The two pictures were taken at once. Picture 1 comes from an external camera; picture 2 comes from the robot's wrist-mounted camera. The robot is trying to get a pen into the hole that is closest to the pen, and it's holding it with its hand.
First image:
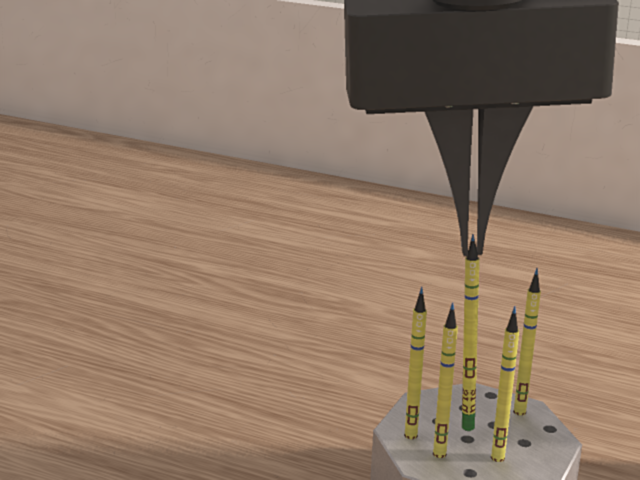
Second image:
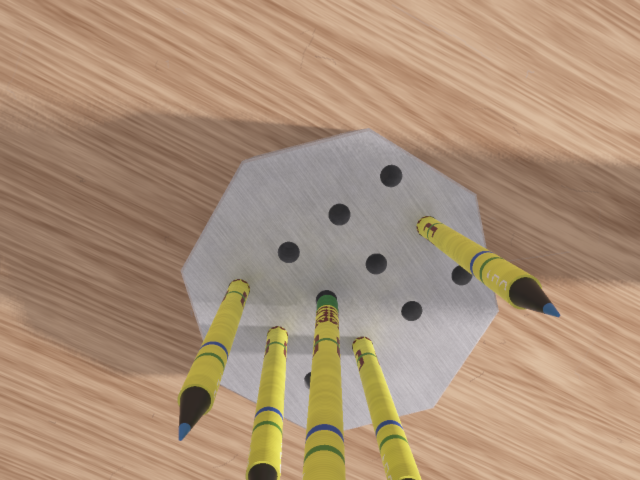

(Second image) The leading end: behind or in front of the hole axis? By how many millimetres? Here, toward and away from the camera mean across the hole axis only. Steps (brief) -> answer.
The second image: leading end at (327, 304), hole at (326, 300)
The first image: leading end at (468, 428), hole at (467, 439)
Let g be the gap along the axis, d the offset away from the second image's camera, and s the offset to the right in the second image
s ≈ 0.1 mm
In the second image it looks 1.4 mm out along the axis: 0.31 g + 0.95 d = 1.4
In the first image it looks 6.4 mm out along the axis: 0.83 g - 0.51 d + 0.22 s = 6.4
Solving: g = 7.2 mm, d = -0.9 mm
Answer: in front, 0.9 mm

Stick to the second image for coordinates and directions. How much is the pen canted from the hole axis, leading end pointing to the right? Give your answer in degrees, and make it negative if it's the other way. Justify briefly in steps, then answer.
Leading end at (327, 304)
50 mm back along its center line: (326, 360)
If it were straight, that would be at (337, 360)
The difference has a component of 11.1 px to the left
At about 3.59 px/mm, that's 11.1 / 3.59 = 3.1 mm
Its tail end leans asin(3.1 / 50) = 4° that way, so its leading end points to the right
Answer: 4
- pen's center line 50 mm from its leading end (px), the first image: (469, 356)
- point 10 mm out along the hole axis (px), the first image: (468, 425)
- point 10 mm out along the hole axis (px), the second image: (327, 308)
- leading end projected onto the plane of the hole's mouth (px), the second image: (326, 298)
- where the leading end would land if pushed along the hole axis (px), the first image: (467, 438)

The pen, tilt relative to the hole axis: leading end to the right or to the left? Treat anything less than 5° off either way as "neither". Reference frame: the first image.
neither
